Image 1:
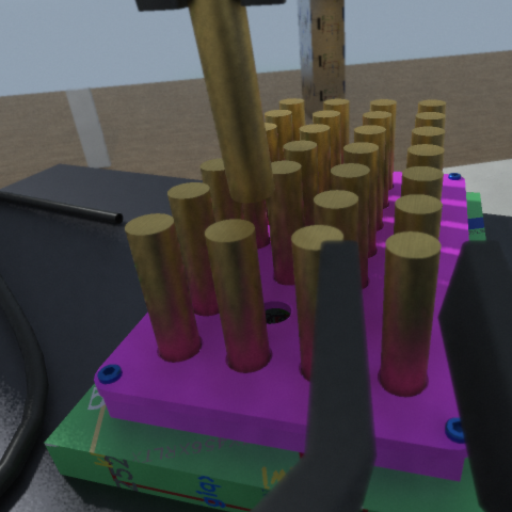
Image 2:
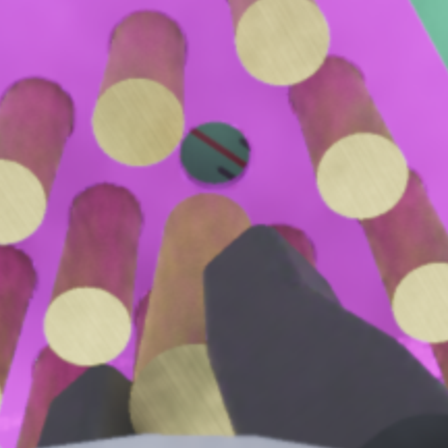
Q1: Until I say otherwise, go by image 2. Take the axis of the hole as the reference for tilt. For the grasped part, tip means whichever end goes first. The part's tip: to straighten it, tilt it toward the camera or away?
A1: Toward, by 6.3°.
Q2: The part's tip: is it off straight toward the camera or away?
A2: Away, by 6.3°.
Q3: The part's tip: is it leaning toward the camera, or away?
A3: away
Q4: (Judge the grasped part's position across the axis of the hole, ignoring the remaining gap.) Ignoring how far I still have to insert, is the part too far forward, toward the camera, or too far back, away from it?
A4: It's too far forward.
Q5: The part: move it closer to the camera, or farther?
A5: Farther
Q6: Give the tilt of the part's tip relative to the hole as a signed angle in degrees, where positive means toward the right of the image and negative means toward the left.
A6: +1.7°
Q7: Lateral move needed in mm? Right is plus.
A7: 2 mm
